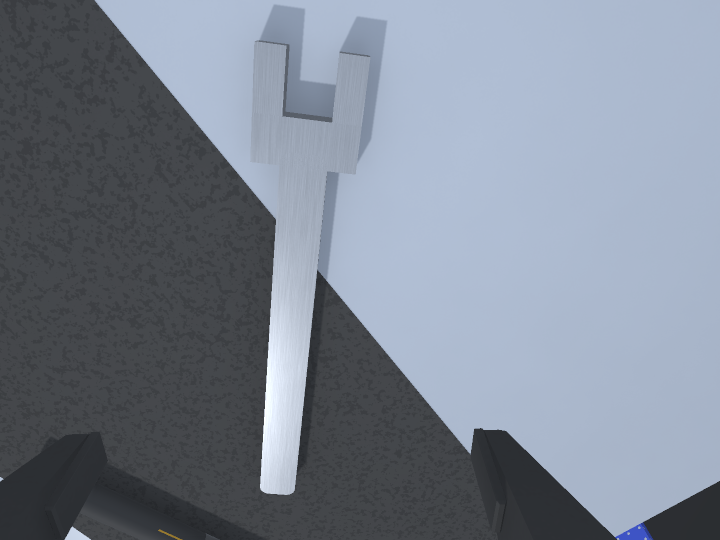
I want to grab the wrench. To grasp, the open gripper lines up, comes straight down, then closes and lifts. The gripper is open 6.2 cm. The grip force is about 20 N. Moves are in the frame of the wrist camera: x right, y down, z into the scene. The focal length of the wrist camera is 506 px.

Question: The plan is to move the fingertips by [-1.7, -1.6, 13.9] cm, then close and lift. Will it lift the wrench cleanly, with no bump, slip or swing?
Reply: Yes.

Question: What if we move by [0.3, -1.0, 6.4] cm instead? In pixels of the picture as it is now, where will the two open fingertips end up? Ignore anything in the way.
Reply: [224, 335] and [433, 334]

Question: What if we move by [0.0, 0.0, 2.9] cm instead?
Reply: [170, 401] and [444, 398]

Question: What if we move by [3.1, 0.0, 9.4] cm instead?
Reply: [325, 353] and [500, 352]

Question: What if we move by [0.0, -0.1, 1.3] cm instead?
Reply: [137, 417] and [457, 415]
